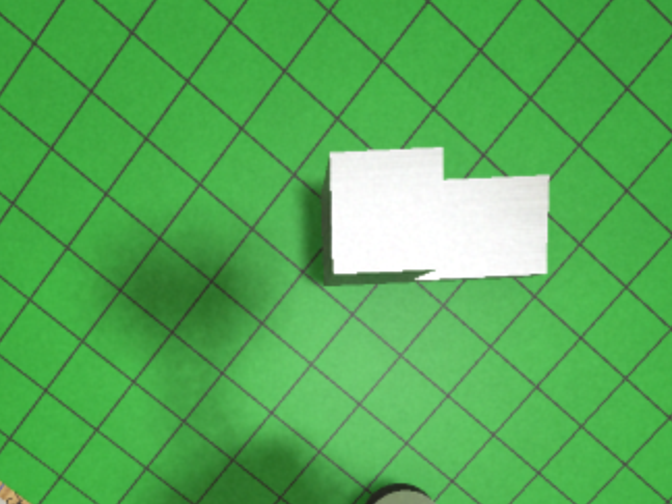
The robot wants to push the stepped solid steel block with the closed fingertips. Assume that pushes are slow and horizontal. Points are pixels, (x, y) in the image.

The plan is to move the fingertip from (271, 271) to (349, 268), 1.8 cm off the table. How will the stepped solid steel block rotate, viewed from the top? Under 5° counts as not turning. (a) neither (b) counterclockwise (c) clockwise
b
